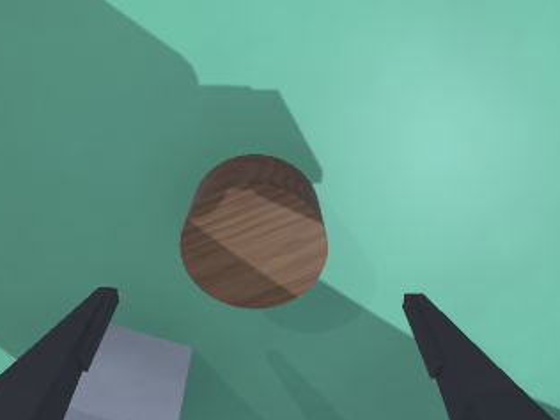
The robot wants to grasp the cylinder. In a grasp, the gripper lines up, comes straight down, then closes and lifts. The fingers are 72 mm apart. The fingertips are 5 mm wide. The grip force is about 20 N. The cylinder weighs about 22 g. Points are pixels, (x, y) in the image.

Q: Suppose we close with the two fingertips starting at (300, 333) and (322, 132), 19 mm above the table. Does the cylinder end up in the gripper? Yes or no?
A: No
